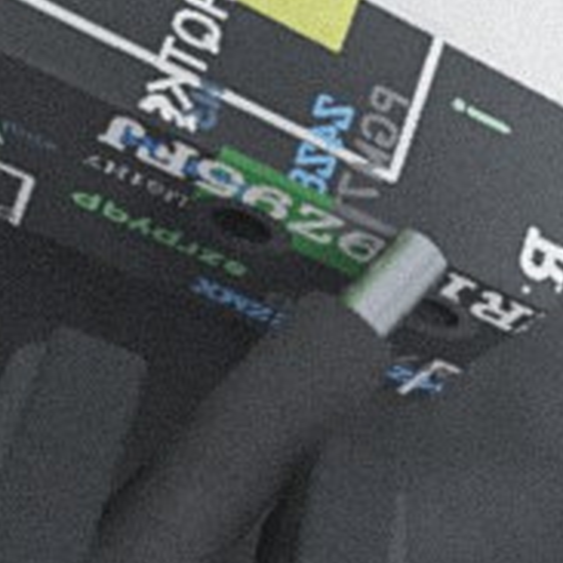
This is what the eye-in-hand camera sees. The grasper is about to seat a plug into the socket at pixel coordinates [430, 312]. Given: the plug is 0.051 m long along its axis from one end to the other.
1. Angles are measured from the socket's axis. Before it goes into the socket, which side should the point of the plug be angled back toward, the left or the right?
It should be angled back toward the left.
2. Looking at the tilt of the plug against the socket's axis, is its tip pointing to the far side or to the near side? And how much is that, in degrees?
far side, 3°
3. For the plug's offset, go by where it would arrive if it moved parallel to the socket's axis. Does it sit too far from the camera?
No.
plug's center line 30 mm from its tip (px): [195, 499]
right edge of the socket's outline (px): [459, 322]
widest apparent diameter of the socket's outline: 61 px
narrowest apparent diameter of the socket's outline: 25 px
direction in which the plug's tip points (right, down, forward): [0.54, -0.72, 0.43]
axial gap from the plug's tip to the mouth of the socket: 2 mm
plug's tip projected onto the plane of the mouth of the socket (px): [434, 225]
